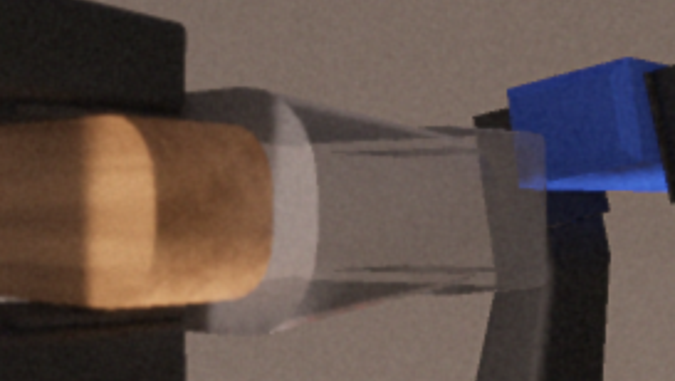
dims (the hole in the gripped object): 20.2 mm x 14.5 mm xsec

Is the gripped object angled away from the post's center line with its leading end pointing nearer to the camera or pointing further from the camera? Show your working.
If it were straight, the gripped object would be seen about 38° from end-on
It's seen about 36° from end-on
Its back end leans 38 - 36 = 2° nearer to the camera, so its leading end points further from the camera
Answer: further
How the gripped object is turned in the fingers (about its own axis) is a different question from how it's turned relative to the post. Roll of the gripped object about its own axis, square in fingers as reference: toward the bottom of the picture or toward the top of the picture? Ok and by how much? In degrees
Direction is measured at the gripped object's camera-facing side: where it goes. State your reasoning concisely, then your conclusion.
Across its leading end, its midline runs from (465, 136) to (466, 284)
Square in the fingers, that would run from (465, 136) to (466, 284)
So it's rolled about 0°
Answer: 0°
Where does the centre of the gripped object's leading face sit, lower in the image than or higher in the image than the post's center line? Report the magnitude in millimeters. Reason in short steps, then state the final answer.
Leading end at (466, 210), post at (564, 123)
Gap along the axis ≈ 8.1 mm
Pushed straight on, it lands at (503, 210)
Its miss has a component of 90.7 px toward the bottom of the picture
Scale that way ≈ 7.57 px/mm
Offset = 90.7 / 7.57 = 12.0 mm
Answer: lower, 12.0 mm
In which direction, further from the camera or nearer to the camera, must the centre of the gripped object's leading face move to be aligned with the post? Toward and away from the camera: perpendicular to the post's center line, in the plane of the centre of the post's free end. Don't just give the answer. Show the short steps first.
Leading end at (466, 210), post at (564, 123)
Gap along the axis ≈ 8.1 mm
Pushed straight on, it lands at (503, 210)
Its miss has a component of 56.6 px further from the camera
Scale that way ≈ 6.22 px/mm
Offset = 56.6 / 6.22 = 9.1 mm
Answer: nearer
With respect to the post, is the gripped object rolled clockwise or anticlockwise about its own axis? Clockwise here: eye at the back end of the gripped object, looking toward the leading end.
clockwise
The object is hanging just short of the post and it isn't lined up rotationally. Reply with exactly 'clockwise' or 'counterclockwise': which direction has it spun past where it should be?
clockwise
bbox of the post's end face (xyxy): [511, 73, 620, 170]
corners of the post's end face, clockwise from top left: (511, 99), (609, 73), (620, 148), (520, 170)
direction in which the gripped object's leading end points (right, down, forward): [0.53, 0.03, 0.85]
